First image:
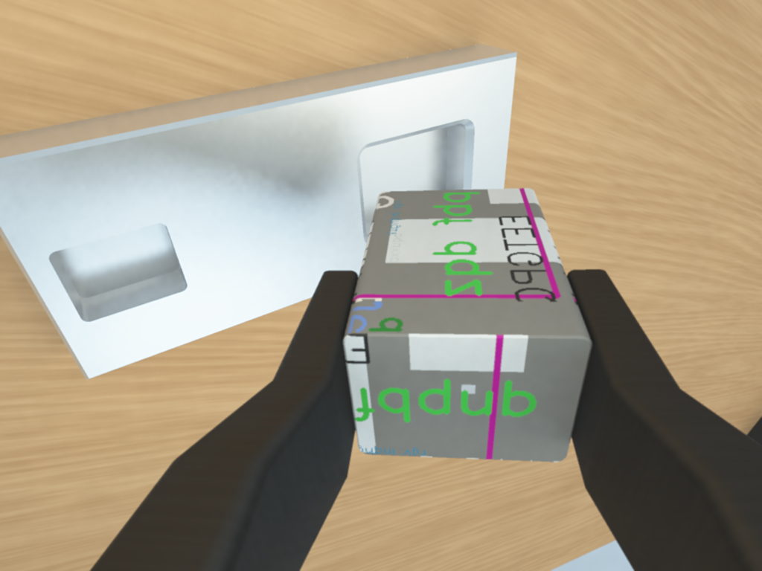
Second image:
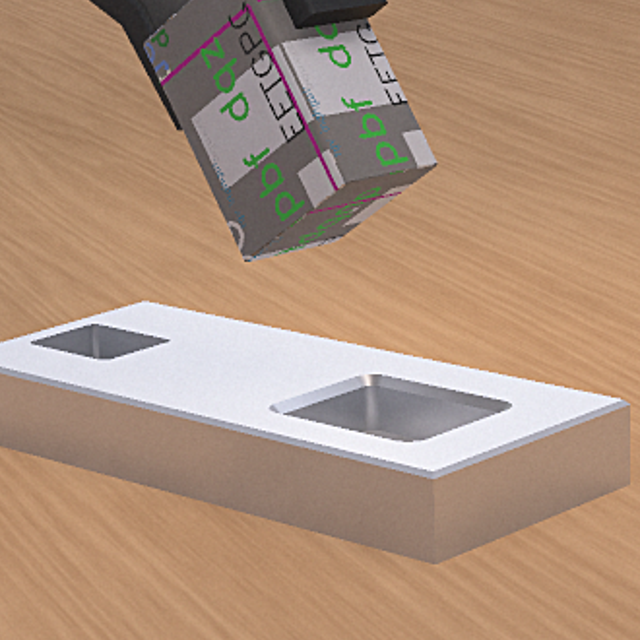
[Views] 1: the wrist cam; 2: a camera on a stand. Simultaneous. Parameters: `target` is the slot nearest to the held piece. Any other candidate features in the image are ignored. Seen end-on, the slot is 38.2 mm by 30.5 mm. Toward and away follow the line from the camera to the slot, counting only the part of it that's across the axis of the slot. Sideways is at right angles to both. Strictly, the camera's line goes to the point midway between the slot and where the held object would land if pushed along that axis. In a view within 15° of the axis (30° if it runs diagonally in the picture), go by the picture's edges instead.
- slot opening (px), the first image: (419, 184)
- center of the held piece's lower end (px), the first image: (454, 243)
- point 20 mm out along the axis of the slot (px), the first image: (456, 208)
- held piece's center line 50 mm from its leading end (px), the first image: (461, 393)
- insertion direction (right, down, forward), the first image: [-0.49, -0.50, 0.72]
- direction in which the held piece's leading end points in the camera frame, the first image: [0.10, -0.57, 0.82]
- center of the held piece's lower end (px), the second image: (340, 213)
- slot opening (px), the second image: (389, 406)
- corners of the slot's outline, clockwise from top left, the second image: (272, 408), (370, 375), (508, 405), (411, 440)
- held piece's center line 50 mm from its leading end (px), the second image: (240, 4)
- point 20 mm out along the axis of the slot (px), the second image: (387, 313)
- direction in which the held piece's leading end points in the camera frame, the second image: [0.41, 0.90, -0.16]
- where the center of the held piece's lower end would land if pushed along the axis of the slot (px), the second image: (346, 392)
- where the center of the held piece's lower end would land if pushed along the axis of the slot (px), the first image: (378, 188)

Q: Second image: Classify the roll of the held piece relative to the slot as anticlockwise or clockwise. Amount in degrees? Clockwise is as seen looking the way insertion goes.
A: anticlockwise, 0.1 deg

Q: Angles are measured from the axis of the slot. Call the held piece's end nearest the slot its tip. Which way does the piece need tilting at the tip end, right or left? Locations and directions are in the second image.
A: Left

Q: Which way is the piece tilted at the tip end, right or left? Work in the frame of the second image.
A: Right

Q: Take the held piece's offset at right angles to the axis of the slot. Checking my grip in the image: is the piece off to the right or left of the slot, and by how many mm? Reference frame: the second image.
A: Left, 8.9 mm

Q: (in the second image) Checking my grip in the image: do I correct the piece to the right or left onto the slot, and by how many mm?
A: Right, 8.9 mm

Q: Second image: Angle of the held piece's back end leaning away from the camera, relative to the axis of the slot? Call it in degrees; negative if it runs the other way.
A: 26.3

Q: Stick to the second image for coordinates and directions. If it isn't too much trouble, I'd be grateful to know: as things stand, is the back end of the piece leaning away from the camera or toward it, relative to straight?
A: Away

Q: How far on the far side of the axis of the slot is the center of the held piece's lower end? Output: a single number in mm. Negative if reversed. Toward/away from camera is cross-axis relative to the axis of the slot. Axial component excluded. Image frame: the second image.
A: 11.7

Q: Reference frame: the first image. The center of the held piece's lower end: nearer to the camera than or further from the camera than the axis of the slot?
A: nearer
